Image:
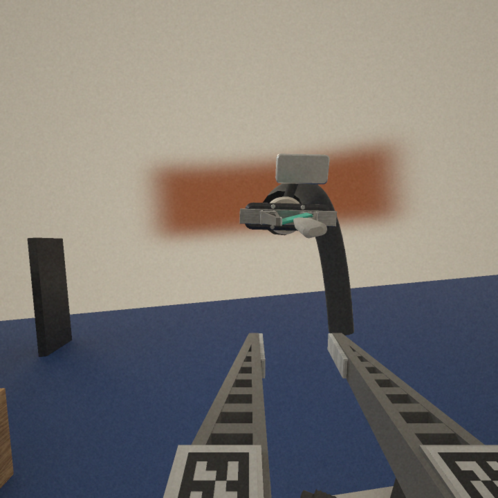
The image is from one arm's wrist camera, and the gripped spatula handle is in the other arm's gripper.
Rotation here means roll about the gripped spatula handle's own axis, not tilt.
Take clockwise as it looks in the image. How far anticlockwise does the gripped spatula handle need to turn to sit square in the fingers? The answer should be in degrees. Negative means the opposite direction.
-16
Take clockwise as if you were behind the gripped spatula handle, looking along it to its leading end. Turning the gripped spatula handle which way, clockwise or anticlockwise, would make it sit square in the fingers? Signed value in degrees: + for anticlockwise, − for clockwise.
16
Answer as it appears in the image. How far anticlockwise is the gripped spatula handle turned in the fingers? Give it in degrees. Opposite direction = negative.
16
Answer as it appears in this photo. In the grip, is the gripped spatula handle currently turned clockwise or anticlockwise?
Anticlockwise
